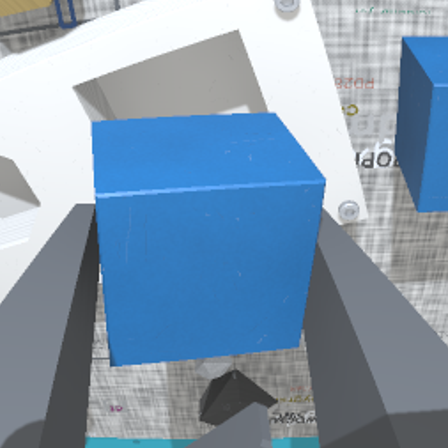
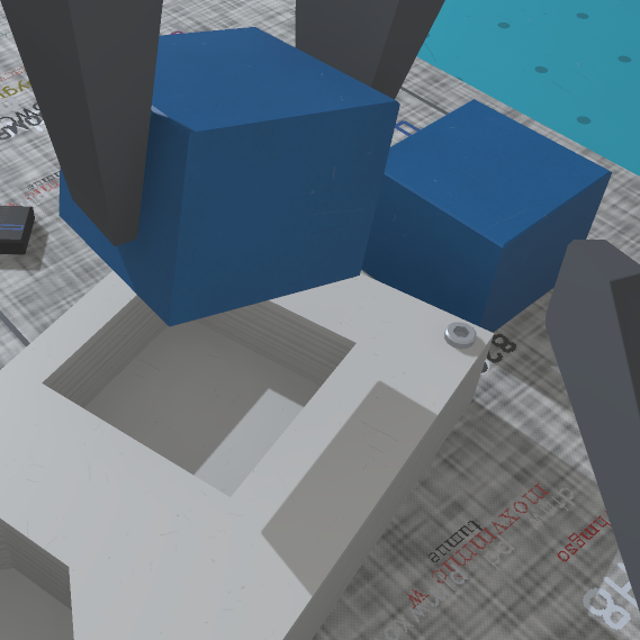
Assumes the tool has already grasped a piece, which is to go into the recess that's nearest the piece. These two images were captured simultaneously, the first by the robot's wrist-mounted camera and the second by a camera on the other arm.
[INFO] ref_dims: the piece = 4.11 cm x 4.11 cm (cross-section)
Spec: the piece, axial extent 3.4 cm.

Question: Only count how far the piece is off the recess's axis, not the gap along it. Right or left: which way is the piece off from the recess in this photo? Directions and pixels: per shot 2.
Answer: It's off to the right.
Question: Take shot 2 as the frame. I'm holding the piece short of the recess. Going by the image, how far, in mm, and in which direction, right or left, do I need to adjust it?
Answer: 1 mm, left
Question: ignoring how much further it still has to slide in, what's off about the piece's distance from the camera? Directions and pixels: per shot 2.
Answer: it's too far
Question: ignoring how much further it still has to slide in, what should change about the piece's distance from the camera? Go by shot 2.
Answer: make it closer
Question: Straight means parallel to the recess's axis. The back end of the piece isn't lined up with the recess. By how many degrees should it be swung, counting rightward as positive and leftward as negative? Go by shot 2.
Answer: -7°
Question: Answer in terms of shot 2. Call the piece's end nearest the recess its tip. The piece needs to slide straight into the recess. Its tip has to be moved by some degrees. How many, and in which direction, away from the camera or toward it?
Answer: 13 degrees, away from the camera.
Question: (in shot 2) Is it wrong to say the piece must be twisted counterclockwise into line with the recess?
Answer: No
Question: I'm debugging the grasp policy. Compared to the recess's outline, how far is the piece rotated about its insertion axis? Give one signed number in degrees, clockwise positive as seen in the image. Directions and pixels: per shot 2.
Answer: 22°
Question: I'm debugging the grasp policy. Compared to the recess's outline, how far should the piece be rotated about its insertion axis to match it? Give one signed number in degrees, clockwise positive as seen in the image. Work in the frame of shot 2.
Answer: -22°
